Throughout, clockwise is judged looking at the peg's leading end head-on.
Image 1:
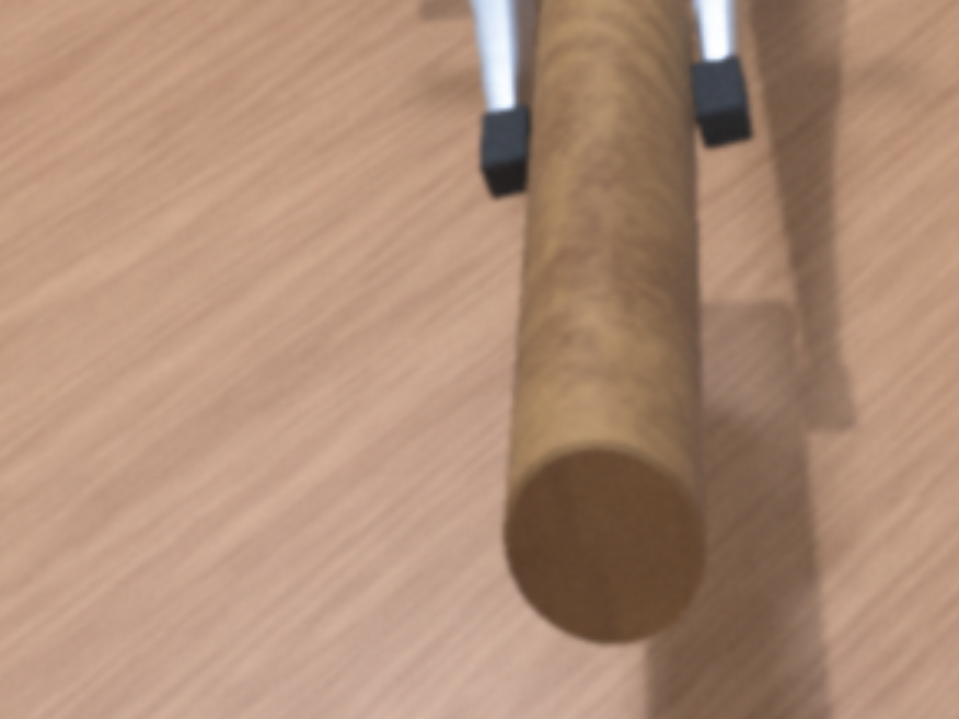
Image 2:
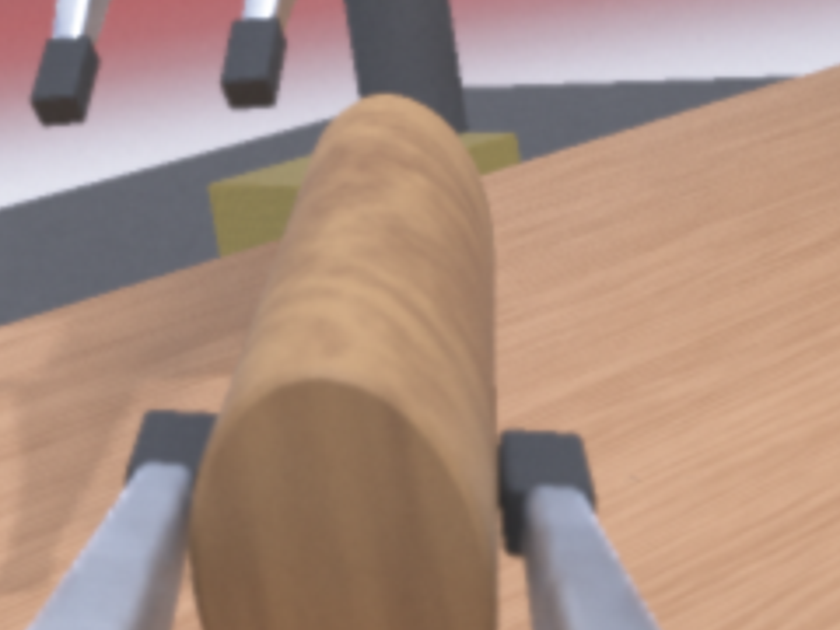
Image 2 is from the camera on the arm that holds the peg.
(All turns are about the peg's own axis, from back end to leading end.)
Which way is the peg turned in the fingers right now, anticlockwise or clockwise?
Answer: Clockwise
